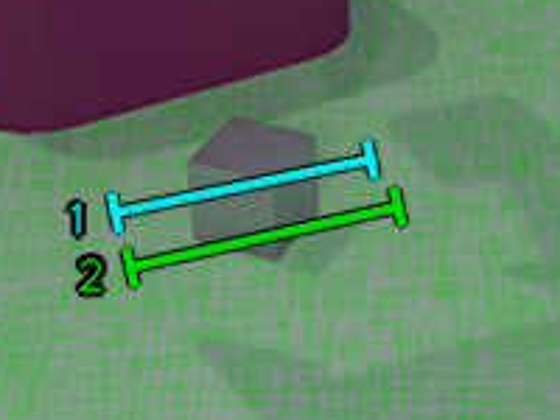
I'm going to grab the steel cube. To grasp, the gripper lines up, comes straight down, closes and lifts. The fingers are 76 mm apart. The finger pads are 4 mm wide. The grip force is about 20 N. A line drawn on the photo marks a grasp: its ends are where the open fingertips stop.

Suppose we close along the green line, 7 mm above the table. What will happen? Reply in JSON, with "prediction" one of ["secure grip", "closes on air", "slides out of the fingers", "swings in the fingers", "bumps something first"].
{"prediction": "slides out of the fingers"}
